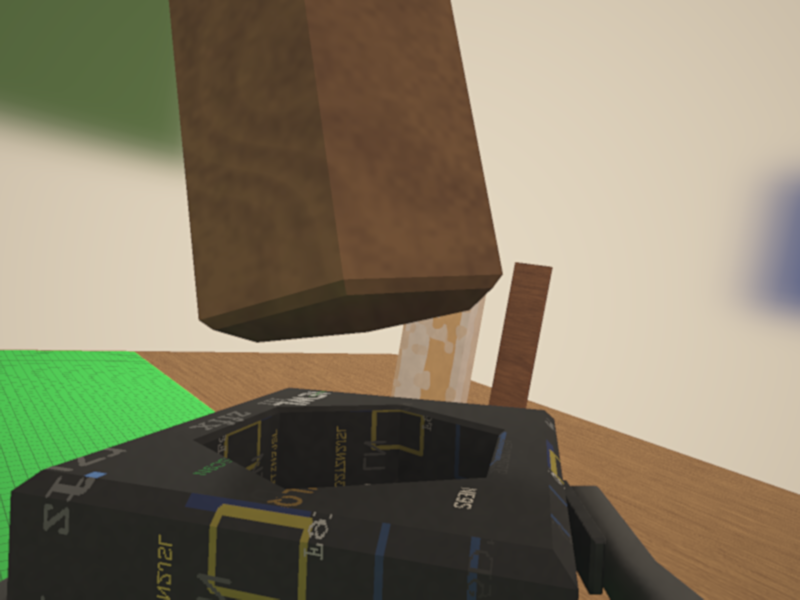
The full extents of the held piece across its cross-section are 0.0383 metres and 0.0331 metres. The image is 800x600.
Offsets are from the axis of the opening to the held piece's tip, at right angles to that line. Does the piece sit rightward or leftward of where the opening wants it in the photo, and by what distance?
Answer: Leftward, 1 mm
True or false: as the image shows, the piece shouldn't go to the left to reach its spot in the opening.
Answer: True
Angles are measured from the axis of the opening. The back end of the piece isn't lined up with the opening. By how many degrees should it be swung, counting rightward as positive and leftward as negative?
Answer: +10°
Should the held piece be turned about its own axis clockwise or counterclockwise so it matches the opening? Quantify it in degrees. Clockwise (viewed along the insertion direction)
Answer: Clockwise, 16 deg
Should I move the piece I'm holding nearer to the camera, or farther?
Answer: I should move it farther.
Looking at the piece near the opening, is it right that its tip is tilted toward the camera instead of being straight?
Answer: Yes
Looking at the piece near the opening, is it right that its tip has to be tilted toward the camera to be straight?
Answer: No
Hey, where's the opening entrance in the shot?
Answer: [361, 434]
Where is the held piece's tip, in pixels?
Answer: [359, 318]
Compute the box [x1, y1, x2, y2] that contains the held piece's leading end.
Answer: [220, 288, 489, 341]
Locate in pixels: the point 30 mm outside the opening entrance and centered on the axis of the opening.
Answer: [369, 204]
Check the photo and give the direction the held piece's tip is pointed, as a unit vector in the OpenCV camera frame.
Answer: [0.15, 0.98, -0.16]
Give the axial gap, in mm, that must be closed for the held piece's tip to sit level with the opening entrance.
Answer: 15 mm
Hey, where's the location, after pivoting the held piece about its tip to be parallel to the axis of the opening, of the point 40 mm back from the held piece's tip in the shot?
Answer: [371, 1]
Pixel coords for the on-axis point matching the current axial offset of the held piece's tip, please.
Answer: [365, 318]
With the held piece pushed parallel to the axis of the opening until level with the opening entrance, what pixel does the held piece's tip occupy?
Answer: [355, 439]
